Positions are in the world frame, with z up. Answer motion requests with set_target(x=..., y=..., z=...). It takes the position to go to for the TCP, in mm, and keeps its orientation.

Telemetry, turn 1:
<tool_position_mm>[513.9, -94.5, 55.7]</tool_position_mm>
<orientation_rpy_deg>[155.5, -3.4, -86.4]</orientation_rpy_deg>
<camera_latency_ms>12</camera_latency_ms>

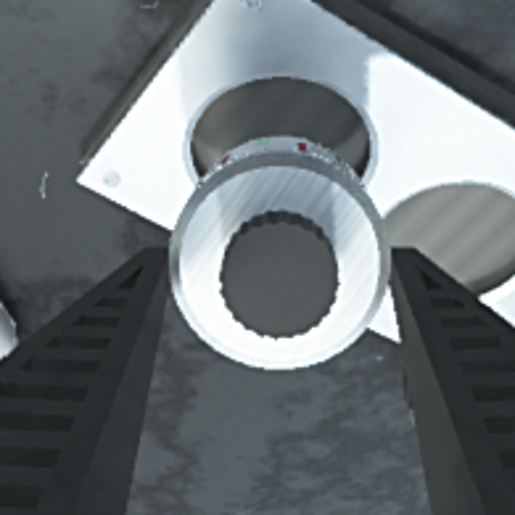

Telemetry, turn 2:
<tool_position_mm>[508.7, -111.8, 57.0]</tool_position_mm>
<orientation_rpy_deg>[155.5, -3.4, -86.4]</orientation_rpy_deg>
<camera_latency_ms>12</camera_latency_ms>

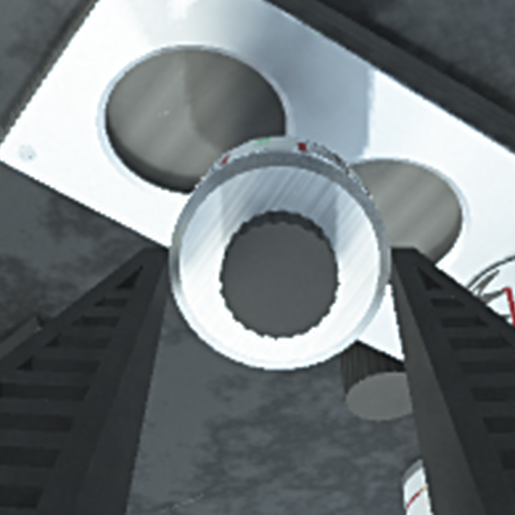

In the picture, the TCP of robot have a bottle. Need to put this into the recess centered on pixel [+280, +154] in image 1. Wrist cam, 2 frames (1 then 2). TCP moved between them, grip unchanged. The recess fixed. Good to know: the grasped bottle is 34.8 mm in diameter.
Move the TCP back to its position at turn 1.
set_target(x=513.9, y=-94.5, z=55.7)
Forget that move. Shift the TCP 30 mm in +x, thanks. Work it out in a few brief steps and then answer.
Now at [508.7, -111.8, 57.0]
Move by [30.0, 0.0, 0.0]
x: 508.7 + 30.0 = 538.7
y: -111.8 + 0.0 = -111.8
z: 57.0 + 0.0 = 57.0
So: set_target(x=538.7, y=-111.8, z=57.0)
